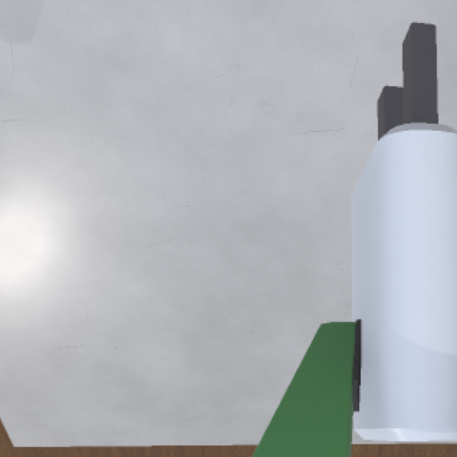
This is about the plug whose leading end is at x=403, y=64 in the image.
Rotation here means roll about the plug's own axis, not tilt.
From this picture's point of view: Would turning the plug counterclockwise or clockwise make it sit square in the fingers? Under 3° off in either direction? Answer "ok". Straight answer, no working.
counterclockwise
